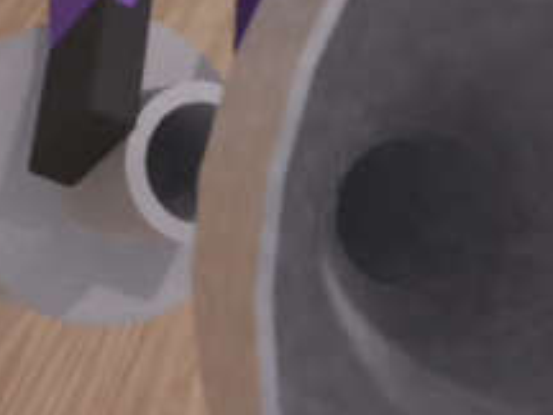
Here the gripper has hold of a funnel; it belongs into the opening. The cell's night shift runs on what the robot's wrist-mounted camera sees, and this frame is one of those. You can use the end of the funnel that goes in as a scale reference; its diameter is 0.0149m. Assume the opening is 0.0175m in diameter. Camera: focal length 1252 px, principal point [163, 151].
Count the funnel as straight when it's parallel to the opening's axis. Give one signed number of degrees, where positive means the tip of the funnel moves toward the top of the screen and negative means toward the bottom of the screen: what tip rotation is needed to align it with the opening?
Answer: -3

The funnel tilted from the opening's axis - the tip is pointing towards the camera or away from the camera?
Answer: Away

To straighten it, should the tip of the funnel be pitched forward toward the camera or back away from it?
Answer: The tip should be pitched forward toward the camera.

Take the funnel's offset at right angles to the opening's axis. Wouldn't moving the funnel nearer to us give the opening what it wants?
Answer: No

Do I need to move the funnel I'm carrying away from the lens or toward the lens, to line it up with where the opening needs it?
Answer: I need to move it away from the lens.
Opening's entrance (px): [201, 162]
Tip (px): [243, 185]
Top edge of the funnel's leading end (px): [242, 136]
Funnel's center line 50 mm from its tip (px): [442, 219]
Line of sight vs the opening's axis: 26°
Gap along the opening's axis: 25.5 mm
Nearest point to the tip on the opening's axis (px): [291, 158]
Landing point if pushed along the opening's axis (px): [158, 186]
